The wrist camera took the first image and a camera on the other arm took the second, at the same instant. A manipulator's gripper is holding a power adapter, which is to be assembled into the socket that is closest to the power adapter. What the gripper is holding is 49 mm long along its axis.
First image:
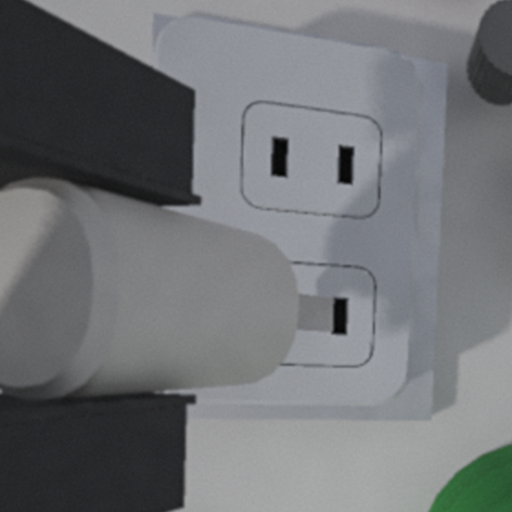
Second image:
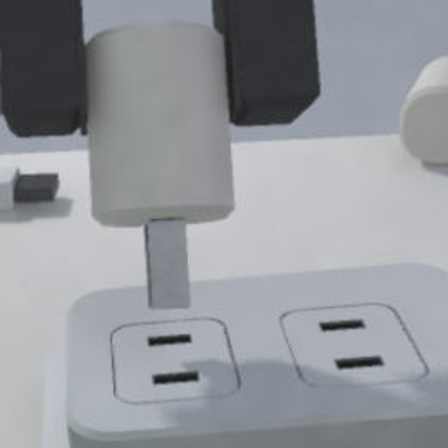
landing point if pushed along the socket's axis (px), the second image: x=172, y=358

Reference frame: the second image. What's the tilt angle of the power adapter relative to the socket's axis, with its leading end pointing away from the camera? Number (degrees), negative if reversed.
-29

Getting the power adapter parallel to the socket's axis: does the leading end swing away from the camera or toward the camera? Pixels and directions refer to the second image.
away
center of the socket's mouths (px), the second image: x=172, y=358

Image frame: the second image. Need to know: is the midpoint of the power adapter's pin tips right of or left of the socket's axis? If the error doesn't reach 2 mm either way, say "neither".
neither
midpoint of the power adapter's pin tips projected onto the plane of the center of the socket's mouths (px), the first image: x=307, y=314
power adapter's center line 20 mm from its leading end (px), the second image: x=162, y=195
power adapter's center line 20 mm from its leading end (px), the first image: x=220, y=306
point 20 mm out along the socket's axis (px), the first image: x=293, y=314
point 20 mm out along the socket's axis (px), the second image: x=165, y=258
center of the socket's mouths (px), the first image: x=307, y=314
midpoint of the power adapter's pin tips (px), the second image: x=168, y=308
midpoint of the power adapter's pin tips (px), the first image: x=301, y=314
